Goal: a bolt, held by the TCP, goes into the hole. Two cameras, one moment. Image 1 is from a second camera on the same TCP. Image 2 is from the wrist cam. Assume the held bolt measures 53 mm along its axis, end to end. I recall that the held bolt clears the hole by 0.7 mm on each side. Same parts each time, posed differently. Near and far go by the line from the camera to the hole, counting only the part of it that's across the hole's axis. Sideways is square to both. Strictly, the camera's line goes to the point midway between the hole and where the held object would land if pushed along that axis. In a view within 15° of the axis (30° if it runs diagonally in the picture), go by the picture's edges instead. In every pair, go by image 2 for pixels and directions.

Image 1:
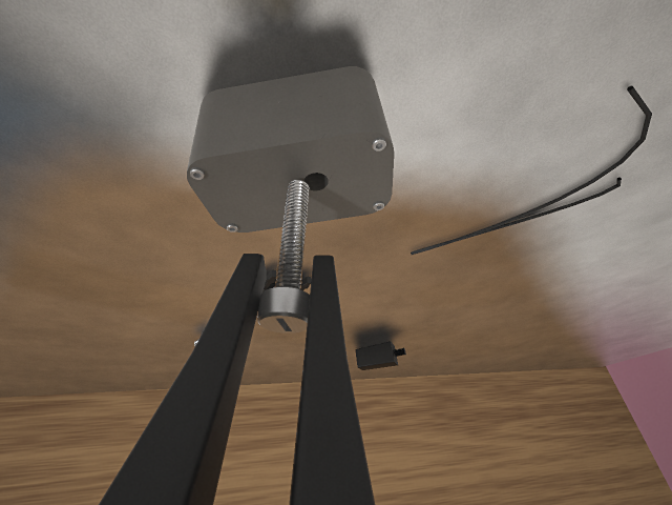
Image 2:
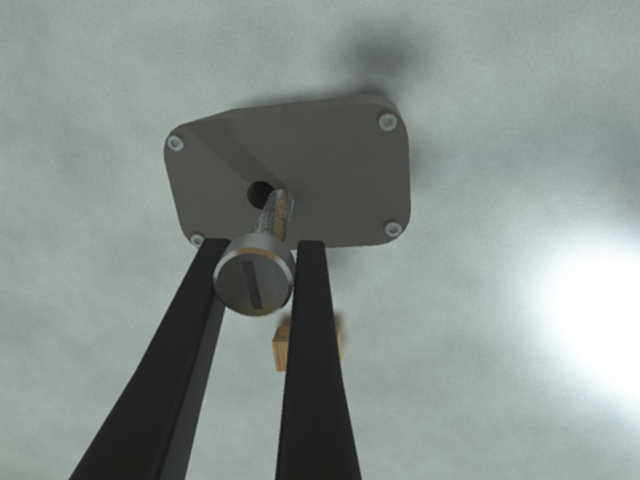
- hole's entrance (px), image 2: [261, 195]
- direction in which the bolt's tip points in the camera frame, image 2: [0.02, -0.39, 0.92]

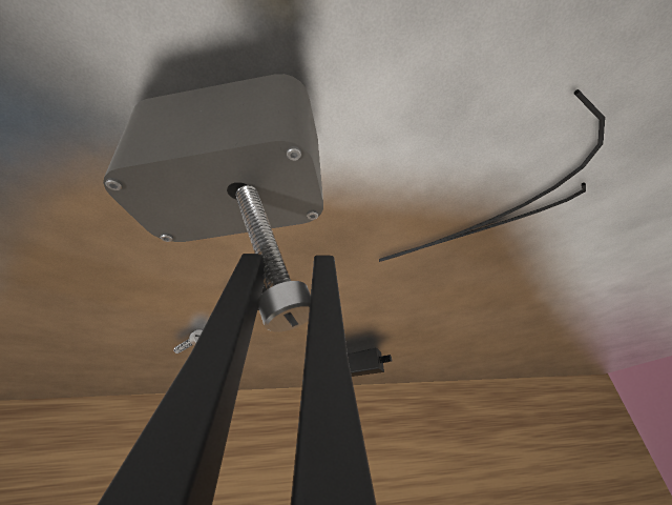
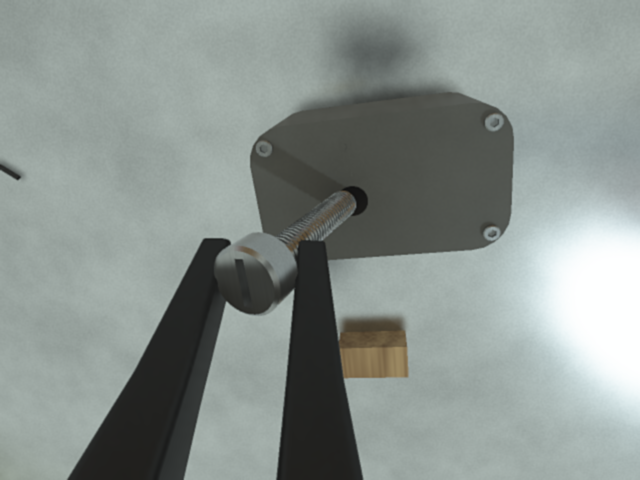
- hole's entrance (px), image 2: [352, 201]
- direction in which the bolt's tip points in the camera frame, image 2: [0.41, -0.37, 0.84]

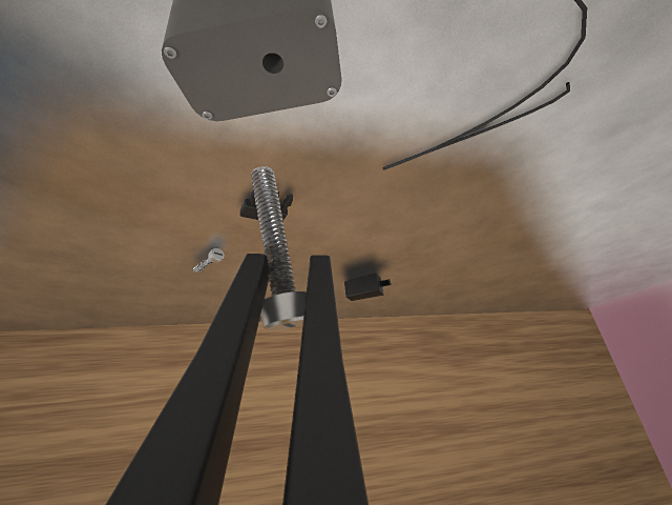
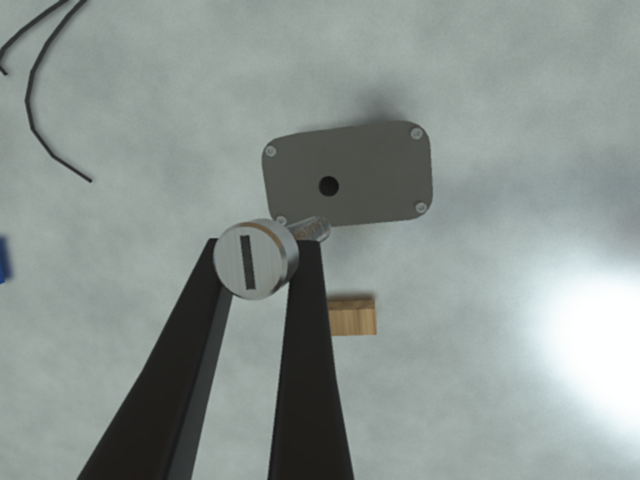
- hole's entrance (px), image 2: [328, 186]
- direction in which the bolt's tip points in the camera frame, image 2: [0.25, -0.15, 0.96]

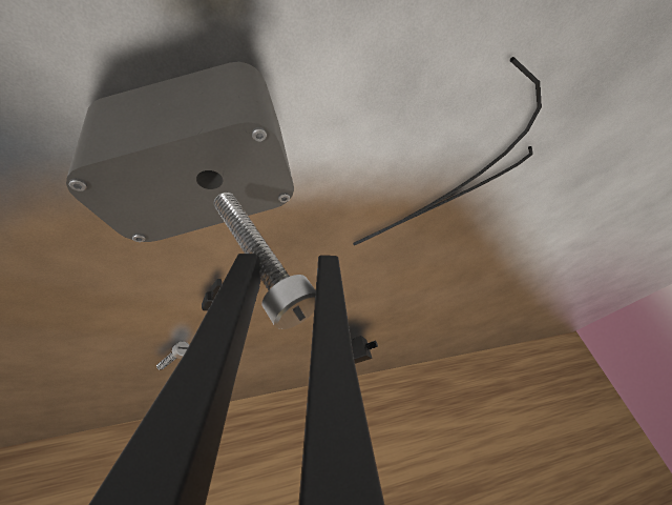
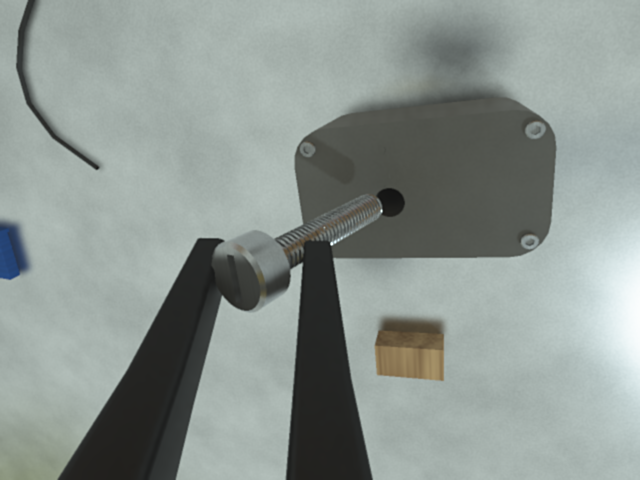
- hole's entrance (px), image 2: [389, 202]
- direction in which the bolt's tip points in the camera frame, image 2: [0.59, -0.33, 0.74]

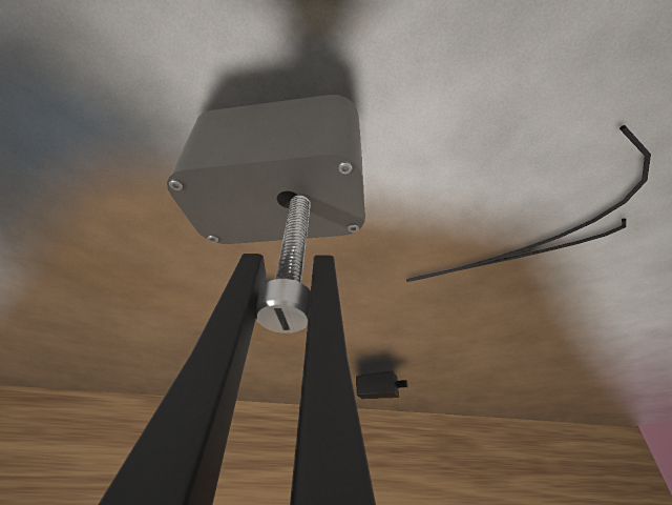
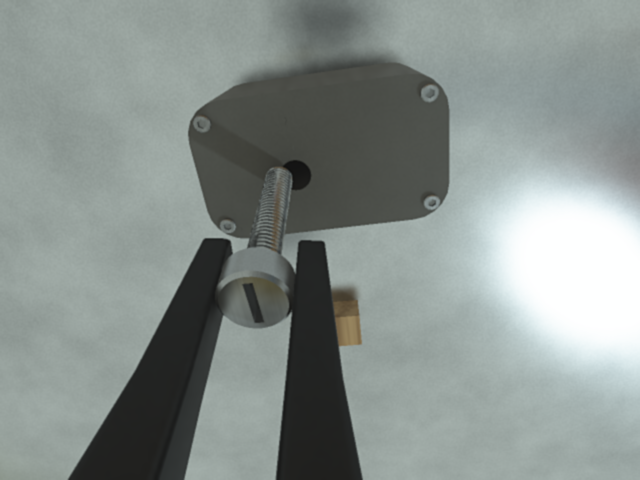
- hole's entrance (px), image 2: [295, 175]
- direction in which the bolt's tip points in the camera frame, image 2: [0.02, -0.58, 0.82]

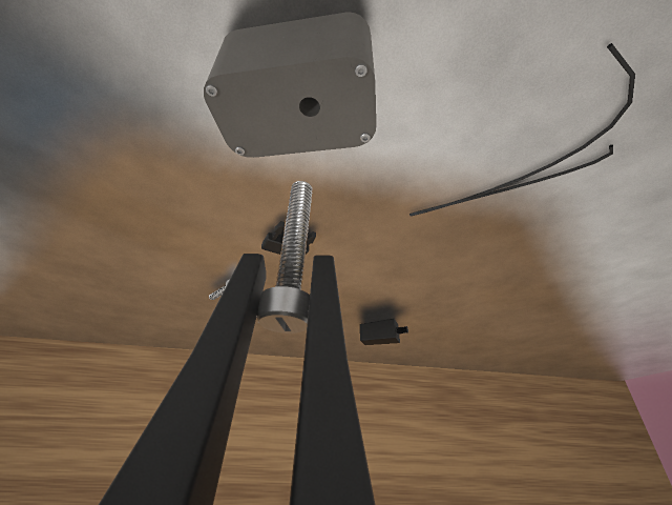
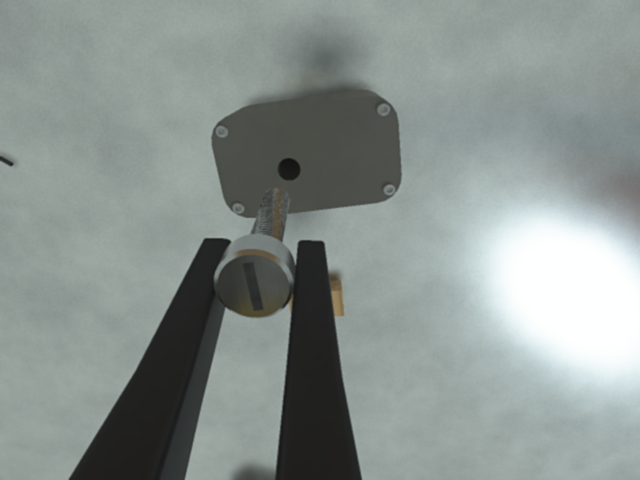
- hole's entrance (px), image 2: [289, 169]
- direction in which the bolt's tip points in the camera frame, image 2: [-0.01, -0.40, 0.92]
